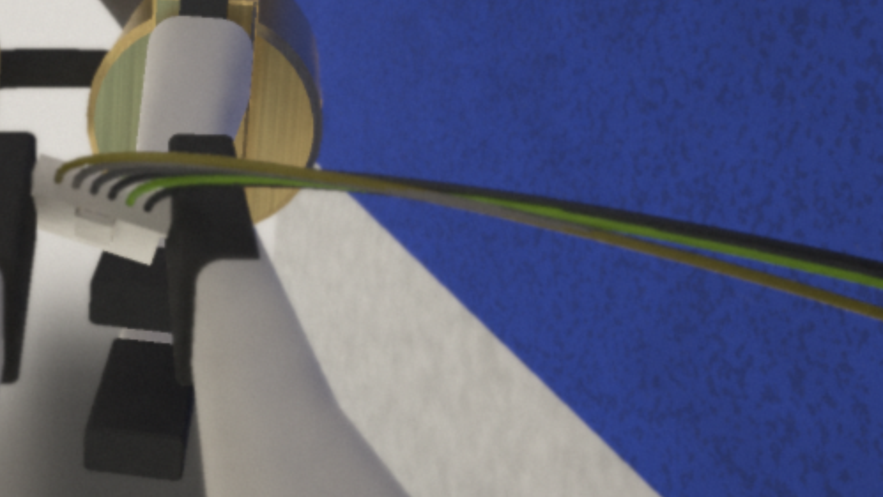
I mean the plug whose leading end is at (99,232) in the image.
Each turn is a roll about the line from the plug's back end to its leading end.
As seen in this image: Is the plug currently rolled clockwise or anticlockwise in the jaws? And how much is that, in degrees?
Clockwise, 17 degrees
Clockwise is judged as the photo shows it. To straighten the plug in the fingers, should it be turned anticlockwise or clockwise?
Anticlockwise
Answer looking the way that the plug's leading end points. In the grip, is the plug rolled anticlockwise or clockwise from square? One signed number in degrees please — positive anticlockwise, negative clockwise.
-17
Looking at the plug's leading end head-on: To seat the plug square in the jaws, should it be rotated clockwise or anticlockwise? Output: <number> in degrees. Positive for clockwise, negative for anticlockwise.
17
